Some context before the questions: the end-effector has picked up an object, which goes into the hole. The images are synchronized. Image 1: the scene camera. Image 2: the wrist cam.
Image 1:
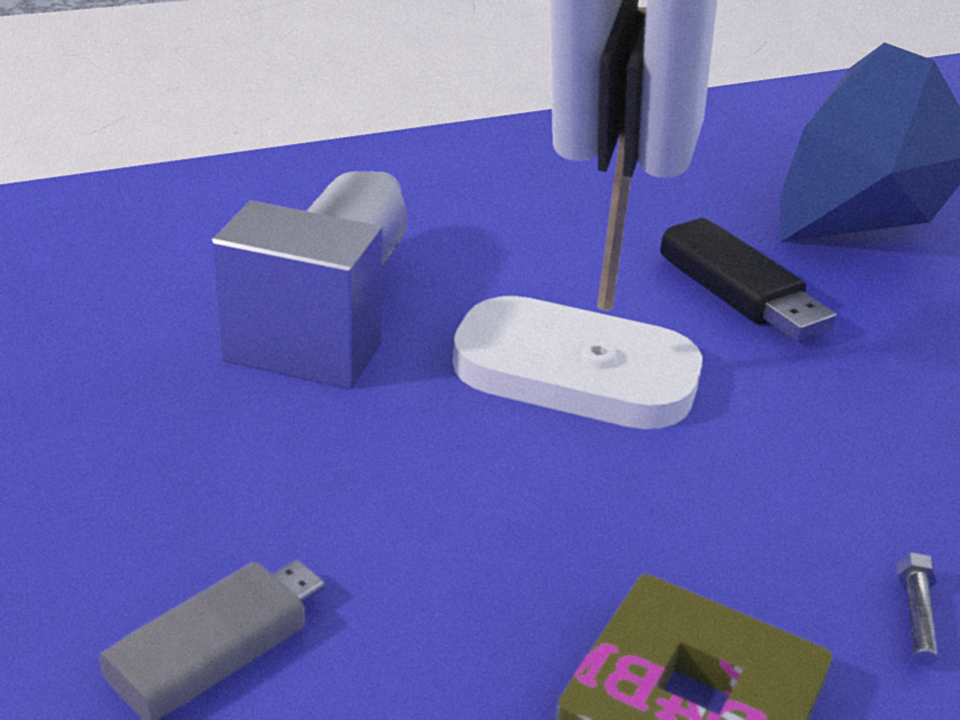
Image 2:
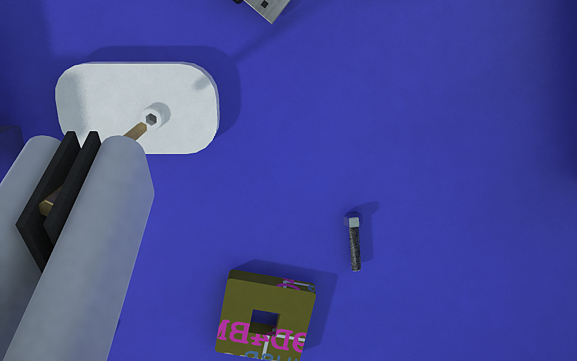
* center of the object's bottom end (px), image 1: [605, 306]
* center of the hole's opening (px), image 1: [599, 349]
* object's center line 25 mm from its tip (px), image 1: [619, 203]
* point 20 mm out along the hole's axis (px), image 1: [609, 271]
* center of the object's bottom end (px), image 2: [142, 127]
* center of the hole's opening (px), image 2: [151, 119]
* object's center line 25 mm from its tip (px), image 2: [116, 149]
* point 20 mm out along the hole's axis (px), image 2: [133, 134]
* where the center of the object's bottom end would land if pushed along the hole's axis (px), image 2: [151, 119]
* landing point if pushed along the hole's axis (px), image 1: [599, 350]
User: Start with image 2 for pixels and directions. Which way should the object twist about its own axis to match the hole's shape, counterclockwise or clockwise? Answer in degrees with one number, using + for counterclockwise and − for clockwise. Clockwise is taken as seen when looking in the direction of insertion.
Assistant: 0
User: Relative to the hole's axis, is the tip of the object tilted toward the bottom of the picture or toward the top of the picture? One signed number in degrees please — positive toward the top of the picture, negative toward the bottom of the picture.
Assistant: 0
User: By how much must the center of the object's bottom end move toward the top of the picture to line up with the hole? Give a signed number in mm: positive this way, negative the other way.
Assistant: 0.0
